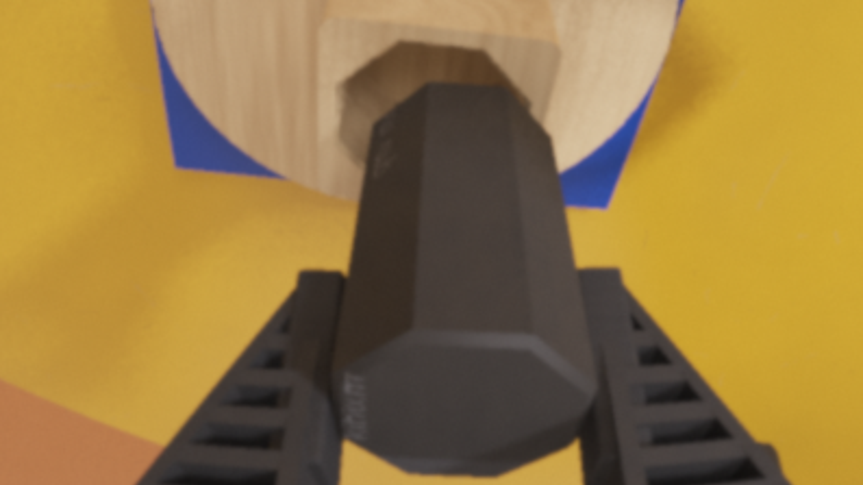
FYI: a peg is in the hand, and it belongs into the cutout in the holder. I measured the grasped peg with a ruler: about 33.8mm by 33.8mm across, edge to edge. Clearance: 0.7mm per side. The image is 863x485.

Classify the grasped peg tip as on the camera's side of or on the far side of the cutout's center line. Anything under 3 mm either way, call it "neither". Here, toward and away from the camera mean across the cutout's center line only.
far side
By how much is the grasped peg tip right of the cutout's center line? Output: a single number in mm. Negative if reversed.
5.8
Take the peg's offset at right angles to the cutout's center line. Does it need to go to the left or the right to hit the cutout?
left
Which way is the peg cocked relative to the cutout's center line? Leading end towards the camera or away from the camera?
away
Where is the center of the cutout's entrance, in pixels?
(429, 124)
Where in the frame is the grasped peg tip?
(459, 156)
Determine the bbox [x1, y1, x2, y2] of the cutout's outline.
[338, 45, 524, 192]
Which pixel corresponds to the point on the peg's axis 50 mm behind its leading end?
(460, 363)
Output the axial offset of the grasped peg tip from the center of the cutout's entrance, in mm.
3.4 mm
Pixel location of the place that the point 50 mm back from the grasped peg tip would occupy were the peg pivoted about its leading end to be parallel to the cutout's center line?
(461, 383)
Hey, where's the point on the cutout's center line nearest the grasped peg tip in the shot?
(429, 136)
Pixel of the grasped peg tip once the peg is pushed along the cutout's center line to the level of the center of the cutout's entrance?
(459, 145)
